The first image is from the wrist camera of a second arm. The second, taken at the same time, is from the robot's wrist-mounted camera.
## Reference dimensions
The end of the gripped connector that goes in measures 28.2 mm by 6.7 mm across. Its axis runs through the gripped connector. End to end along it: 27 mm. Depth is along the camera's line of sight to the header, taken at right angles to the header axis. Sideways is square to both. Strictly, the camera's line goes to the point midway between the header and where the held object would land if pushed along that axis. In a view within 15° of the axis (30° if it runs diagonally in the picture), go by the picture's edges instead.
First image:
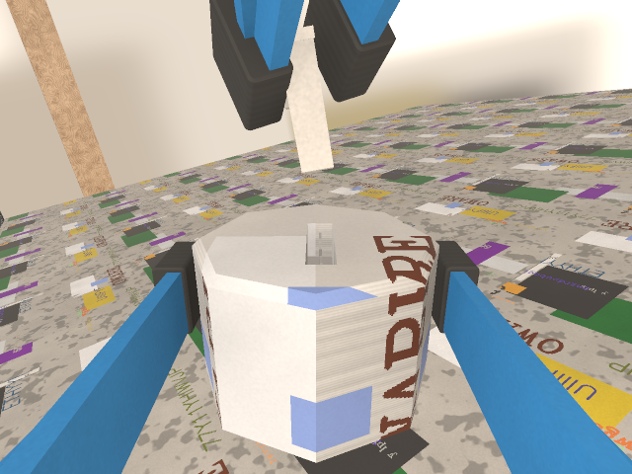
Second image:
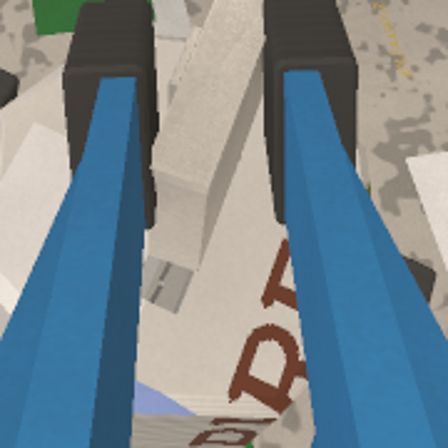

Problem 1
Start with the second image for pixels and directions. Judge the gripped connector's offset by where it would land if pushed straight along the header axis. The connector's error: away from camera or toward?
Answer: Toward the camera.
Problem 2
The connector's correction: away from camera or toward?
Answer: Away from the camera.
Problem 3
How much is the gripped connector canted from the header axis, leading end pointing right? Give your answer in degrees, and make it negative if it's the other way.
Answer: 9
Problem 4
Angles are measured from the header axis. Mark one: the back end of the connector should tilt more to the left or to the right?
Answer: right
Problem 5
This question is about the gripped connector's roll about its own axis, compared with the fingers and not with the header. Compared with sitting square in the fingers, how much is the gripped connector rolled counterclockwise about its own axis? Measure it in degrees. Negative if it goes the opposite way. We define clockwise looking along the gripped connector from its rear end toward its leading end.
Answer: -21
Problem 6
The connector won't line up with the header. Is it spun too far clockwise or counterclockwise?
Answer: It's spun 2° too far counterclockwise.
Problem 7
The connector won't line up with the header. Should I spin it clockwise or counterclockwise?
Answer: Spin it 2° clockwise.
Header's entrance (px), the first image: (320, 241)
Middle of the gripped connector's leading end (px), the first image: (315, 155)
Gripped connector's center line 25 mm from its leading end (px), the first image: (295, 40)
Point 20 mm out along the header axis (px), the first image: (320, 166)
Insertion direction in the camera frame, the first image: [0.00, 0.93, 0.36]
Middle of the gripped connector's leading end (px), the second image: (209, 169)
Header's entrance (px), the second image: (189, 219)
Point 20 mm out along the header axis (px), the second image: (220, 163)
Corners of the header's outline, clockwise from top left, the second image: (201, 134), (242, 153), (176, 314), (130, 293)
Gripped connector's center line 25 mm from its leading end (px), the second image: (220, 71)
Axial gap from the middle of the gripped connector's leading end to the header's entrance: 23 mm
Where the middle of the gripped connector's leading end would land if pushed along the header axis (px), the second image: (174, 234)
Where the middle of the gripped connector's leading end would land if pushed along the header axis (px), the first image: (315, 246)
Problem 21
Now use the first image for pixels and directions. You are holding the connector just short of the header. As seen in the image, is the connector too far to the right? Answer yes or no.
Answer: No
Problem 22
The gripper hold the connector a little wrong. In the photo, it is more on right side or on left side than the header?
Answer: Left side
